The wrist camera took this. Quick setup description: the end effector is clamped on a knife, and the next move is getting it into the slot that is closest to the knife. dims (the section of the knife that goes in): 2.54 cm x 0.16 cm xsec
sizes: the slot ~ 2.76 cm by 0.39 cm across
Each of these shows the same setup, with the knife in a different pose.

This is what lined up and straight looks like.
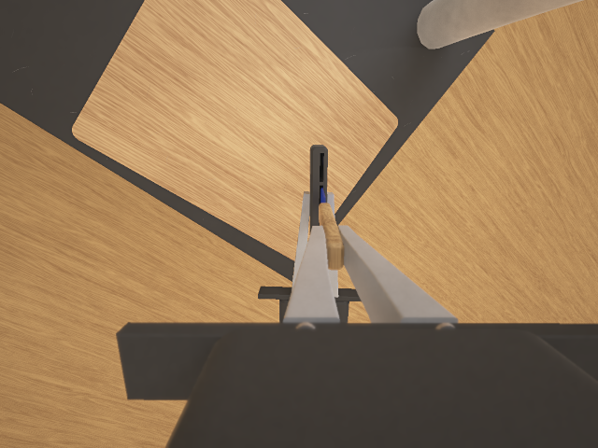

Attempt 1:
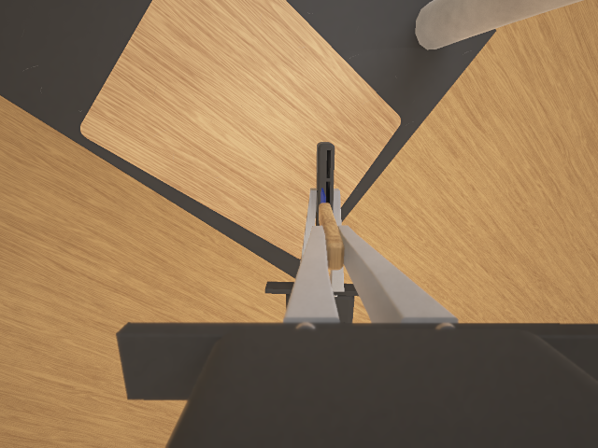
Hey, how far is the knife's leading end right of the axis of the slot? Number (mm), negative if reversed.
-7.2
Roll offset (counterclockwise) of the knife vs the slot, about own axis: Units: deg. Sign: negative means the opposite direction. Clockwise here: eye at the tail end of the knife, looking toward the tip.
-1
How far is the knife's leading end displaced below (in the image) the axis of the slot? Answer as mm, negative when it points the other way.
2.3
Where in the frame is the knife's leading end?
(321,199)
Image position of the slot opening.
(327,194)
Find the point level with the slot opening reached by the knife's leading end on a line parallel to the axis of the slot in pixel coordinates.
(320,196)
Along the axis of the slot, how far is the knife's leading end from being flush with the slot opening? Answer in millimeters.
Can't tell exactly when looking along the axis: roughly 0 to 16 mm. A look from the side would settle it.

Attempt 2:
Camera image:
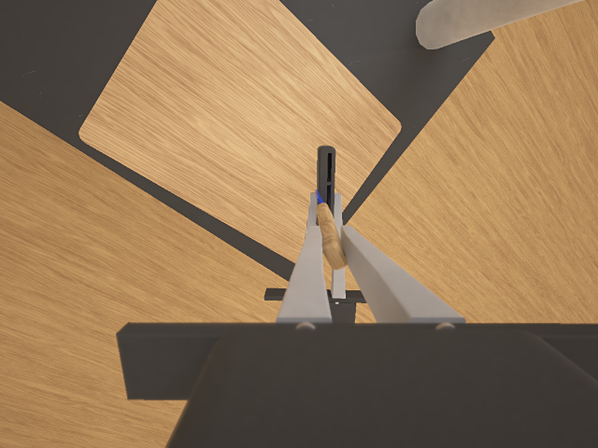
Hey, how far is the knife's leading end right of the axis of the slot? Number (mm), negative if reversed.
-7.5
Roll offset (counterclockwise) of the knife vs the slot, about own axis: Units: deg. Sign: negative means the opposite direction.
28
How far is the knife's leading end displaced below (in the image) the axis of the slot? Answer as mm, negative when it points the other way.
0.0
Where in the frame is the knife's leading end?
(321,199)
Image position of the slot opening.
(328,198)
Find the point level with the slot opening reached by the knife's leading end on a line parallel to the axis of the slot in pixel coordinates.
(321,198)
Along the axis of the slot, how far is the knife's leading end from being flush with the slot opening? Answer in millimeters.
Can't tell exactly when looking along the axis: roughly 0 to 9 mm. A look from the side would settle it.

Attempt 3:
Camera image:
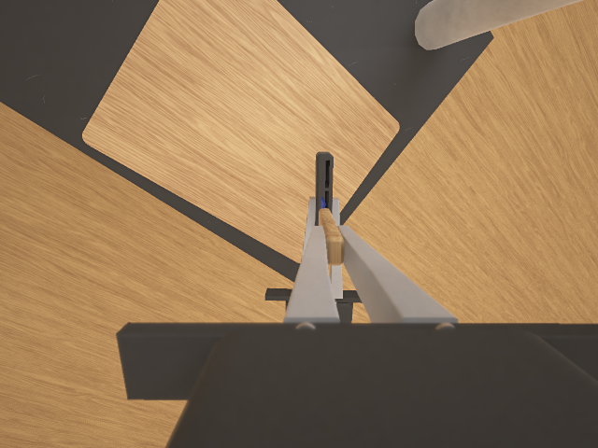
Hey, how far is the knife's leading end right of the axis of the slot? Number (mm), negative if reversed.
-6.5
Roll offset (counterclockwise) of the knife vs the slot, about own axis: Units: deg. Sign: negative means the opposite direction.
0
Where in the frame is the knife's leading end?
(321,208)
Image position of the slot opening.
(326,203)
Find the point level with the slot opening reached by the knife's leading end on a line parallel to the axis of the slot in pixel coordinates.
(320,205)
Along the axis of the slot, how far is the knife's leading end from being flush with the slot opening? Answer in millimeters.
Can't tell exactly from this far: roughly 0 to 18 mm. A closer look would settle it.

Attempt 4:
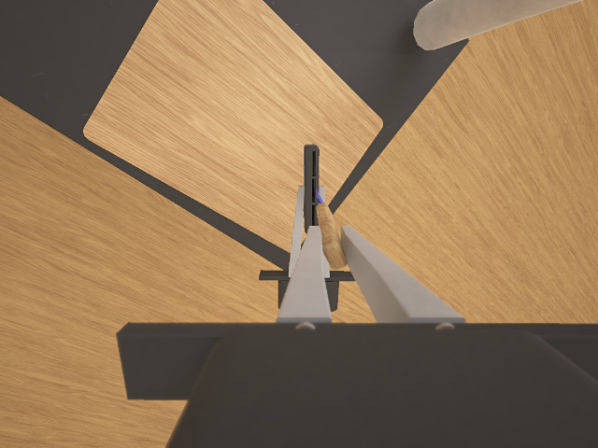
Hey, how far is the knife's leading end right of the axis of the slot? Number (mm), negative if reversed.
4.3
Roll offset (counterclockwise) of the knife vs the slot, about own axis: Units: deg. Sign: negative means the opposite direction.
27
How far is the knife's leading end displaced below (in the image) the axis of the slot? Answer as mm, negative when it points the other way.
-2.2
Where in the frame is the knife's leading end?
(321,199)
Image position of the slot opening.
(313,190)
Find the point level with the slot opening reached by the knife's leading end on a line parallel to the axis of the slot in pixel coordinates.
(317,188)
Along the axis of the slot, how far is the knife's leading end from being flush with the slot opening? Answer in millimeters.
Can't tell exactly when looking along the axis: roughly 22 to 56 mm. A look from the side would settle it.

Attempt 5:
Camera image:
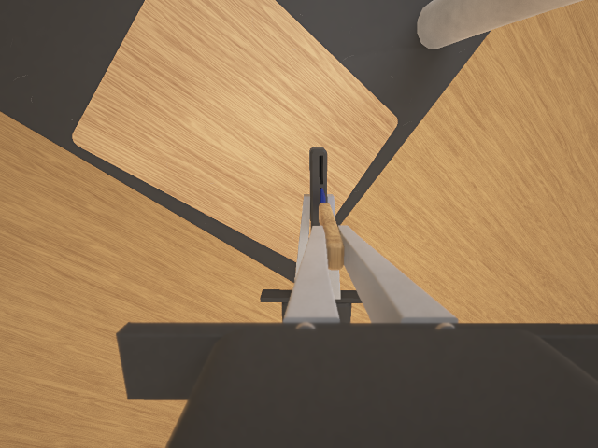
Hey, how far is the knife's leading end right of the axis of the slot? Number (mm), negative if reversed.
-0.1
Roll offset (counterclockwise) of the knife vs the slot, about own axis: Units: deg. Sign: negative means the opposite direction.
-1
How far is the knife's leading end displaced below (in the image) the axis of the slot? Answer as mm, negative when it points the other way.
-2.1
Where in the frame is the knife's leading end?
(321,199)
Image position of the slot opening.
(321,201)
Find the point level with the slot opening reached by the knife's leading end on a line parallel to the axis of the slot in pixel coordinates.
(321,199)
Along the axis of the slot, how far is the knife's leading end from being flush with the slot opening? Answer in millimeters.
Can't tell exactly from this far: roughly 0 to 7 mm. A closer look would settle it.

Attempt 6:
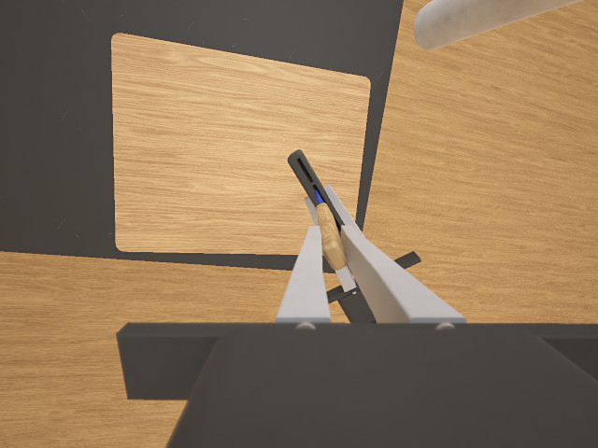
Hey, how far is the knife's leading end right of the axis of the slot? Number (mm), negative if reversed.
0.4
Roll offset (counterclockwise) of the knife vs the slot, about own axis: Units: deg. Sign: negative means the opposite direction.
0
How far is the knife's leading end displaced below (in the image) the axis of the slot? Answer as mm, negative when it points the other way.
0.6
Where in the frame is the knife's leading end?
(321,199)
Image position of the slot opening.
(320,196)
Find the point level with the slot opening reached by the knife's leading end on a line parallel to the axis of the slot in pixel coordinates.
(320,196)
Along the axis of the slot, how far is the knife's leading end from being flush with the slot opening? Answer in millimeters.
Can't tell exactly when looking along the axis: roughly 0 to 16 mm. A look from the side would settle it.

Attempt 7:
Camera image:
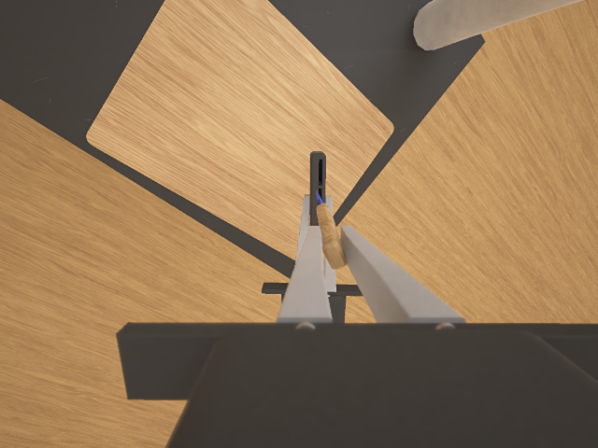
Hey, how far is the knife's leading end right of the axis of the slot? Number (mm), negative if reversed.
-0.4
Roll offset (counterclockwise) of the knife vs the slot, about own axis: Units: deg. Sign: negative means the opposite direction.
26
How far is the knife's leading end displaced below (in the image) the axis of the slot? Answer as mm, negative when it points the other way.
-7.4
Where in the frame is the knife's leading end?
(321,199)
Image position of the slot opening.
(320,200)
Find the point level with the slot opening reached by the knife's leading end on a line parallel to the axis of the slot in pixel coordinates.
(319,194)
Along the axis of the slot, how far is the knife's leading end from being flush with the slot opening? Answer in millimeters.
Can't tell exactly when looking along the axis: roughly 2 to 34 mm. A look from the side would settle it.
